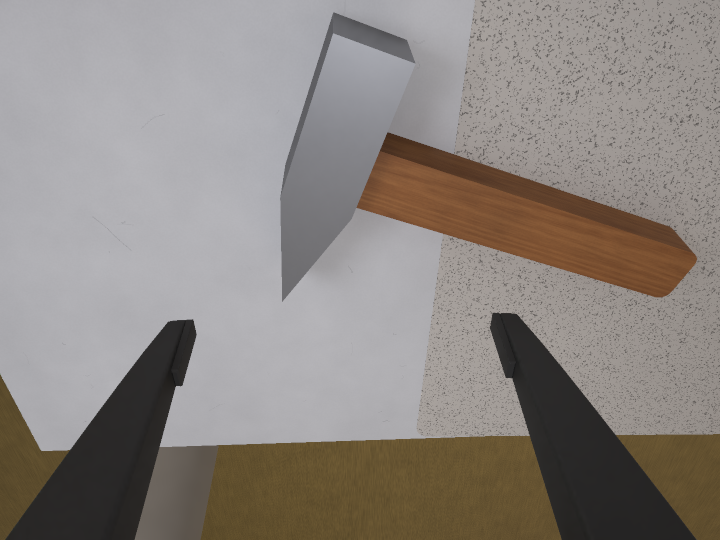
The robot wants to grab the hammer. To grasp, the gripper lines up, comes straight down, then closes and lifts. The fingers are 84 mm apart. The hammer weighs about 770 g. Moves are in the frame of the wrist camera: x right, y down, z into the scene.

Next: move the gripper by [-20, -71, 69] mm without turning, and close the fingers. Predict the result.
It's held firmly, and lifts cleanly.
